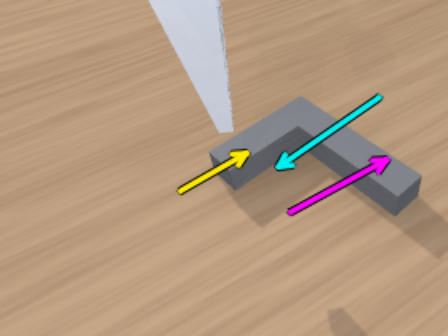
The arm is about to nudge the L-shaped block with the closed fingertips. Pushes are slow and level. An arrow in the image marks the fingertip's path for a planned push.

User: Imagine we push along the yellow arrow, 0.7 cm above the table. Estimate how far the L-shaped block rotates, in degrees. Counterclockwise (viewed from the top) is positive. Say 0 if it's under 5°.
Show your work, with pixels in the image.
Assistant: The push goes from (180, 191) to (246, 153).
In the image, it goes mostly right.
The center of mass is at (314, 150).
The push's line passes above the center of mass.
Pushing right, above the center of mass, turns it clockwise.
Answer: -12
